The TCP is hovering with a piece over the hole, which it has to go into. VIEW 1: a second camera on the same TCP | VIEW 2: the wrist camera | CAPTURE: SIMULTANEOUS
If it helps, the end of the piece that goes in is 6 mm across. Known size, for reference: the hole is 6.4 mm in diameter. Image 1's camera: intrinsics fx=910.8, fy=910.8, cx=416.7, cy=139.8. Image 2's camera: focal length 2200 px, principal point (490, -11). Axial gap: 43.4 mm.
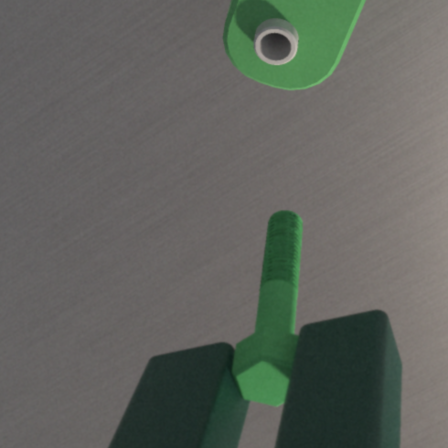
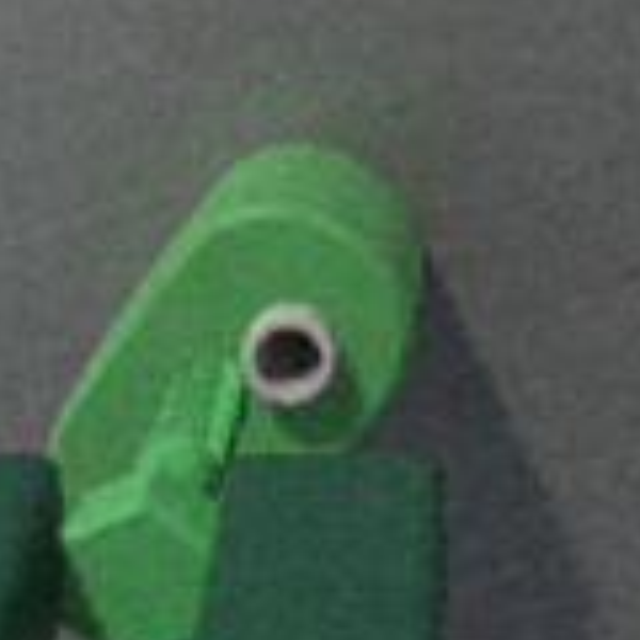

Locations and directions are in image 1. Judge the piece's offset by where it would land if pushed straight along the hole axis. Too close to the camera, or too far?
Too far.
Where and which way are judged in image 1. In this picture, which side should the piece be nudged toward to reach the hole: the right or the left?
It should be nudged toward the left.
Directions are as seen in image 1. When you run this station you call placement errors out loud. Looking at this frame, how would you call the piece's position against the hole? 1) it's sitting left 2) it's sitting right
2
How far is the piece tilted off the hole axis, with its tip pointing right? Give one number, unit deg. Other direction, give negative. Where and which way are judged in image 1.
0
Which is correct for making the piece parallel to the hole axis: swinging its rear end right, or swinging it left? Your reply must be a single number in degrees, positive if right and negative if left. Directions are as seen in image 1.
0
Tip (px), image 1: (285, 222)
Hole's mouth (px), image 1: (275, 46)
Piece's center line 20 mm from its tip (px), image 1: (277, 306)
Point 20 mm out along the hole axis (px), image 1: (267, 98)
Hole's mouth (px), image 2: (288, 360)
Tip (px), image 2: (211, 392)
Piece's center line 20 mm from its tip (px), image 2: (172, 491)
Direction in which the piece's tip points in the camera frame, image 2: [0.00, -0.14, 0.99]
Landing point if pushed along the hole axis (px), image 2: (270, 243)
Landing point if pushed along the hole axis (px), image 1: (299, 90)
